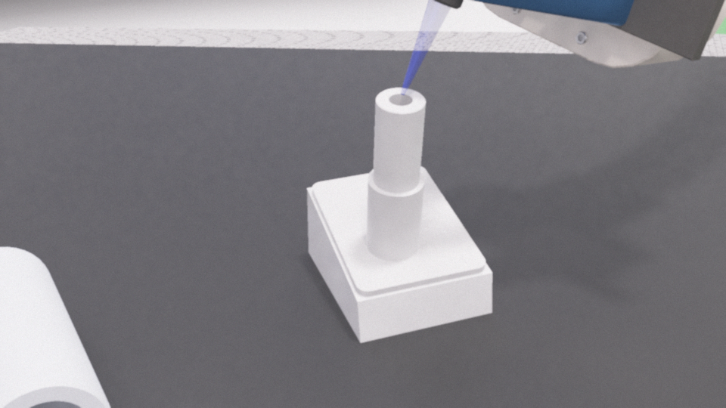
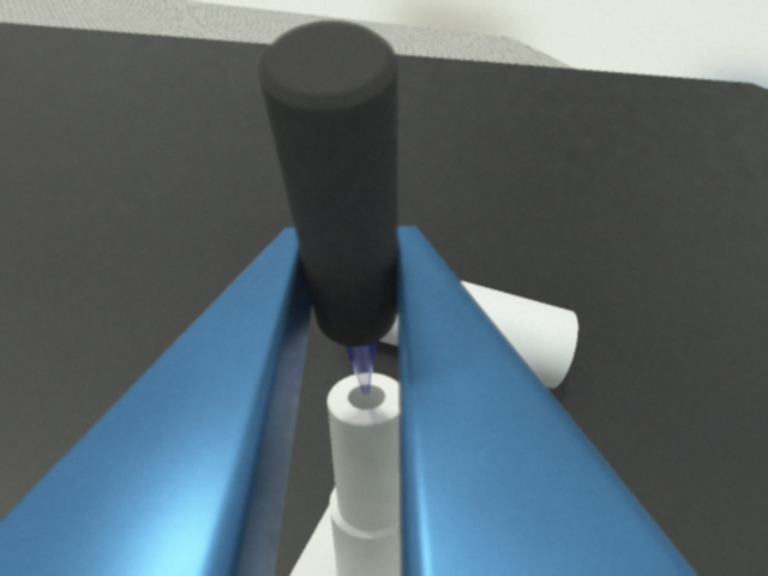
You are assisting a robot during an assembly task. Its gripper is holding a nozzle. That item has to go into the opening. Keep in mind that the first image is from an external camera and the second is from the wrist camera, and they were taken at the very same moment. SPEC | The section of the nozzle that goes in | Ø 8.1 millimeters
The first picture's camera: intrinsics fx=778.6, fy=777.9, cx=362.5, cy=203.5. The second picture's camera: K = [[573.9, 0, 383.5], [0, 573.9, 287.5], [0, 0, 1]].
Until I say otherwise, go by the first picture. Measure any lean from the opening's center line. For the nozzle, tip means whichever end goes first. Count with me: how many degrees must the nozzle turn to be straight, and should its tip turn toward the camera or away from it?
19 degrees, away from the camera.
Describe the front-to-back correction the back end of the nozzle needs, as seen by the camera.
Leaning toward the camera
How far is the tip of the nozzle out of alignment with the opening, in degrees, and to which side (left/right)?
19 degrees, left
